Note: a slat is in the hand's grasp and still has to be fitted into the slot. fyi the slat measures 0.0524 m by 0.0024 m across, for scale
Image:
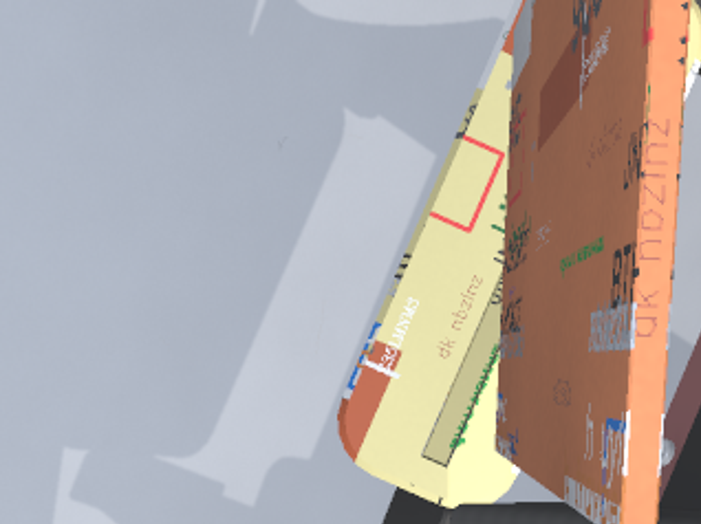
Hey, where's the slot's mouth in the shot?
[514, 278]
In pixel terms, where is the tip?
[513, 245]
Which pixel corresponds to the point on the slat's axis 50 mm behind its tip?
[575, 190]
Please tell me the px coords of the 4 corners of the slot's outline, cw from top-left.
[584, 84], [611, 96], [447, 468], [420, 456]
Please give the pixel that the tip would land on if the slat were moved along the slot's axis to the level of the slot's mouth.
[509, 256]
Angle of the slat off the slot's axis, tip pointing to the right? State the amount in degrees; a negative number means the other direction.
-3
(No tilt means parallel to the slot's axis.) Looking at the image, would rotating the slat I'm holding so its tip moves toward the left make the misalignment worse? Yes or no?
Yes
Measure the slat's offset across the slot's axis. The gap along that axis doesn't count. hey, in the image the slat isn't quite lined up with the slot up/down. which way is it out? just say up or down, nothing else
up
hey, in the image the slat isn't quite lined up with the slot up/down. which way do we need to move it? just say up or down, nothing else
down
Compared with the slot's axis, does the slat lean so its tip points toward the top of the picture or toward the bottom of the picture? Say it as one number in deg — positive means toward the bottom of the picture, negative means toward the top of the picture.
-4
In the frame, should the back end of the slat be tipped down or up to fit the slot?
up
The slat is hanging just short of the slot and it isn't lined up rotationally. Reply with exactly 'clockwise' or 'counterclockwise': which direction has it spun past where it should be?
counterclockwise
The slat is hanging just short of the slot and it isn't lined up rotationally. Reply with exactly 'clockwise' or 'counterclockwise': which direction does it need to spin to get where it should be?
clockwise
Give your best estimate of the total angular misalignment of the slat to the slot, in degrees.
5 degrees
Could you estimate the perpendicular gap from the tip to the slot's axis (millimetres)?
3 mm
